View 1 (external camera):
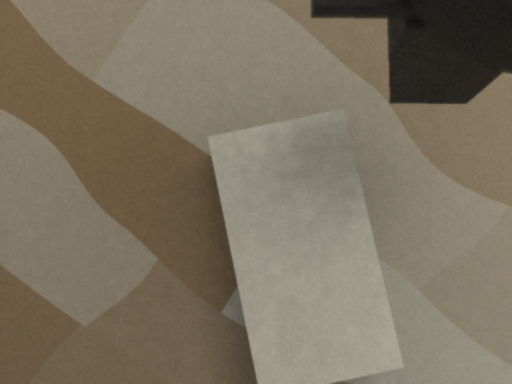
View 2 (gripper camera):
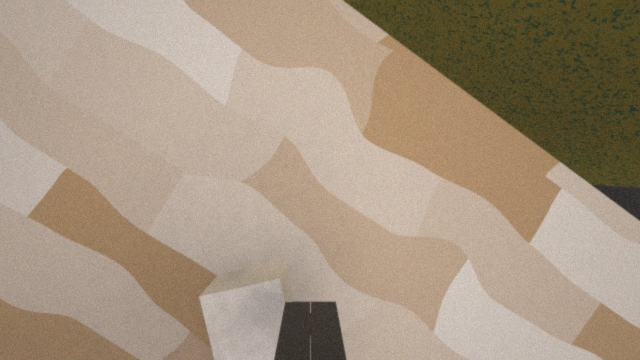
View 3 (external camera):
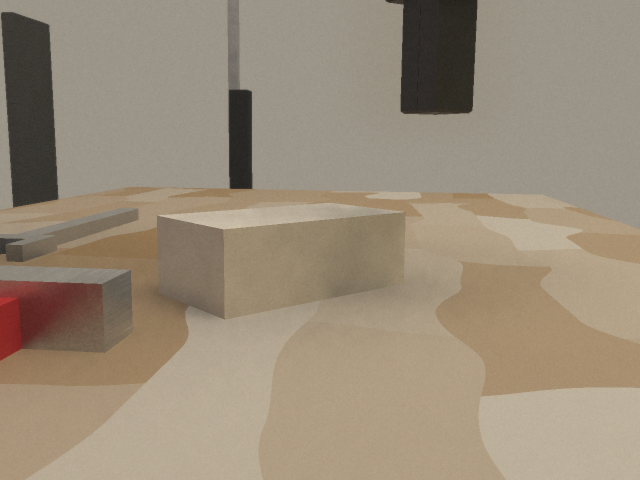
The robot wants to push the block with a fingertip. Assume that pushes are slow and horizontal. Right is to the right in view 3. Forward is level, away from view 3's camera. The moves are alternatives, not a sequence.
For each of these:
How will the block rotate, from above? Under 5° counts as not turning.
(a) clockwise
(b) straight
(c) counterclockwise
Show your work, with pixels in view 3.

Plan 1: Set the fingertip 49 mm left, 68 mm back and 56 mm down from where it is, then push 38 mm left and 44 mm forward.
Center of mass: (286, 251)
Path: (329, 260) to (241, 240)
Looking along the push, its line passes 34 mm left of the center of mass.
Pushing on the left turns it clockwise.
Answer: a

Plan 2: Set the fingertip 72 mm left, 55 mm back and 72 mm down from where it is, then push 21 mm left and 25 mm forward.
Center of mass: (286, 251)
Path: (271, 291) to (227, 278)
Looking along the push, its line passes 42 mm left of the center of mass.
Pushing on the left turns it clockwise.
Answer: a

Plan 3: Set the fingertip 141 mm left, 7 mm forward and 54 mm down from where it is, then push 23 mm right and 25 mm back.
Center of mass: (286, 251)
Path: (137, 223) to (172, 231)
Looking along the push, its line passes 53 mm right of the center of mass.
Pushing on the right turns it counterclockwise.
Answer: c

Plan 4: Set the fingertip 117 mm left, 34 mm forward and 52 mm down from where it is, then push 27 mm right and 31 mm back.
Center of mass: (286, 251)
Path: (197, 214) to (241, 222)
Looking along the push, its line passes 19 mm right of the center of mass.
Pushing on the right turns it counterclockwise.
Answer: c

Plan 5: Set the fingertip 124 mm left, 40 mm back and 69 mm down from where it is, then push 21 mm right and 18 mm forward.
Center of mass: (286, 251)
Path: (146, 275) to (204, 267)
The line of the push goes through the center of mass.
That leaves almost no lever to turn it.
Answer: b

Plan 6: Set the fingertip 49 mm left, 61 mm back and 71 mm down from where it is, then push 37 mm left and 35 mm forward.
Center of mass: (286, 251)
Path: (328, 293) to (242, 273)
Looking along the push, its line passes 36 mm left of the center of mass.
Pushing on the left turns it clockwise.
Answer: a
